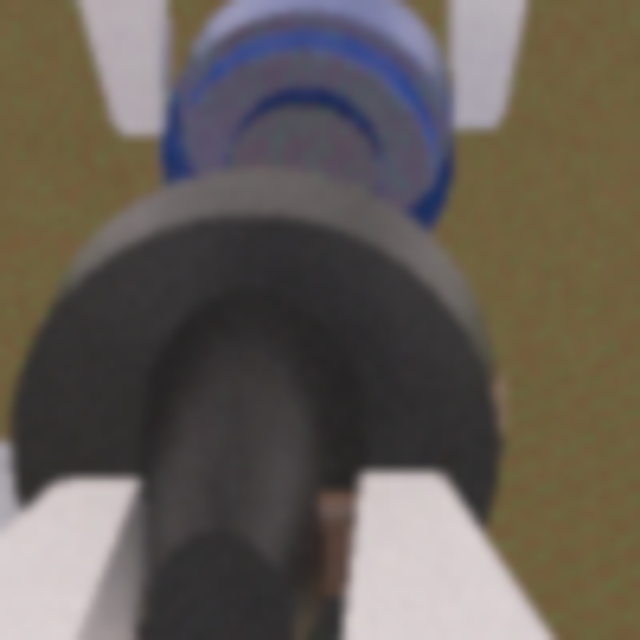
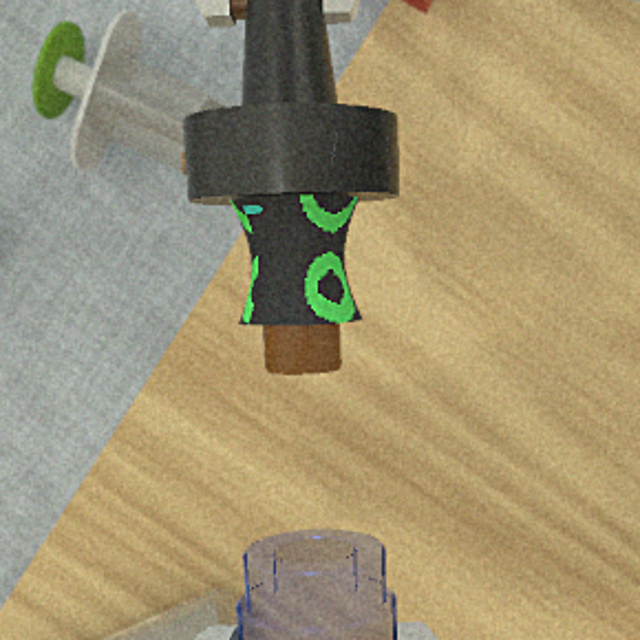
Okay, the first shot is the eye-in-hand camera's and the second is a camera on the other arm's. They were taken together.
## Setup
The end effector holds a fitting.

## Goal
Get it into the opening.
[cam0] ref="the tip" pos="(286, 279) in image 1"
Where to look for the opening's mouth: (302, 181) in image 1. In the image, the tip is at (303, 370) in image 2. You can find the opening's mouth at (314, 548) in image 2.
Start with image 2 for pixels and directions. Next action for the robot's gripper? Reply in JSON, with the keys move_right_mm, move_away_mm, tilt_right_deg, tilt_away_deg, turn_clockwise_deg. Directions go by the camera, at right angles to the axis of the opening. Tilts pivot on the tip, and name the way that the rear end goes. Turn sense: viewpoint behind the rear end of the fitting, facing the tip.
{"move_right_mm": 0.3, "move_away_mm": 0.2, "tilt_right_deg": 0, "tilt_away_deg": 0, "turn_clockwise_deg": 0}
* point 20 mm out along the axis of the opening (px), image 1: (287, 254)
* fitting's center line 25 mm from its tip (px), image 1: (263, 404)
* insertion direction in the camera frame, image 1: [0.02, -0.24, 0.97]
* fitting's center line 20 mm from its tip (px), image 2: (296, 221)
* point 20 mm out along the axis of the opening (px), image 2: (308, 416)
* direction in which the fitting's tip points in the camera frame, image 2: [0.03, 0.96, 0.27]
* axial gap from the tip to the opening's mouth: 26.6 mm
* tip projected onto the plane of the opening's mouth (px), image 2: (312, 549)
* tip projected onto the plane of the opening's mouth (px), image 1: (306, 178)
